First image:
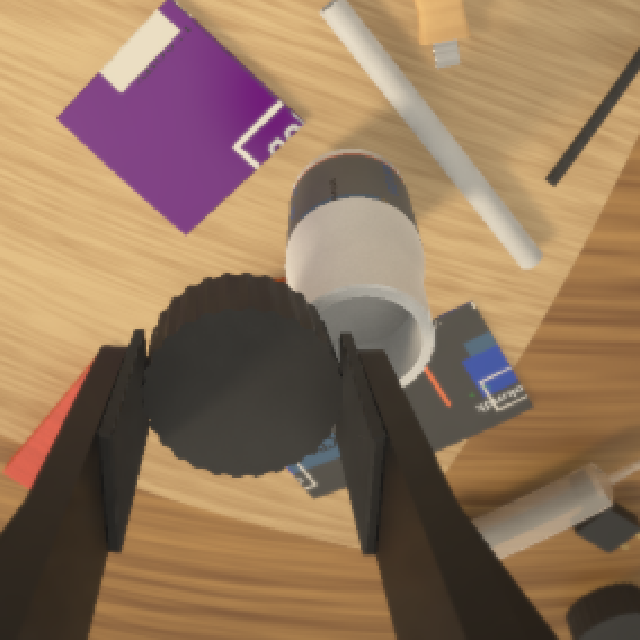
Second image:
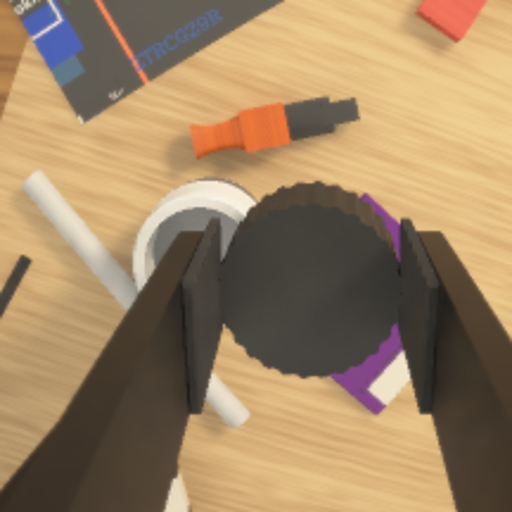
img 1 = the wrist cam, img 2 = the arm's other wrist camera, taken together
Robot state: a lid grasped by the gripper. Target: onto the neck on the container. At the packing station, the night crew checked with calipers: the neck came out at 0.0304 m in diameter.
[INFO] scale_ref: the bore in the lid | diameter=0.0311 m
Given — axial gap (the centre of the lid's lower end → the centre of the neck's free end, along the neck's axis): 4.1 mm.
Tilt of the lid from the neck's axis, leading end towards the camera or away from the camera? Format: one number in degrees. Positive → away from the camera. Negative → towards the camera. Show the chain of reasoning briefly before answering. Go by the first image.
Leading end at (240, 354)
10 mm back along its center line: (241, 375)
If it were straight, that would be at (235, 383)
The difference has a component of 7.4 px towards the camera
At about 3.95 px/mm, that's 7.4 / 3.95 = 1.9 mm
Its rear end leans asin(1.9 / 10) = 11° that way, so its leading end points away from the camera
So: 11

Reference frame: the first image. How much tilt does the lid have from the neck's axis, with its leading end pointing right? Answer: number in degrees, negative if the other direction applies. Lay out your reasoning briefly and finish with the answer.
Leading end at (240, 354)
10 mm back along its center line: (241, 375)
If it were straight, that would be at (235, 383)
The difference has a component of 6.3 px right
At about 5.26 px/mm, that's 6.3 / 5.26 = 1.2 mm
Its rear end leans asin(1.2 / 10) = 7° that way, so its leading end points left
So: -7
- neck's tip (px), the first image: (362, 346)
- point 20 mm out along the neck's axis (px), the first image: (368, 406)
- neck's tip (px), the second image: (199, 263)
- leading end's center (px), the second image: (312, 263)
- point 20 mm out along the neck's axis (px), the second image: (194, 276)
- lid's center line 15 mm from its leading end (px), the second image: (310, 287)
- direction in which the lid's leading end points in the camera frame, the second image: [0.04, -0.27, 0.96]
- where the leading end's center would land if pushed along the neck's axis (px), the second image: (311, 261)
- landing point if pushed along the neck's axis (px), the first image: (241, 342)

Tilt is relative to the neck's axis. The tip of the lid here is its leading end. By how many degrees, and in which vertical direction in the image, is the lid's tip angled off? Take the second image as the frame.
11° up
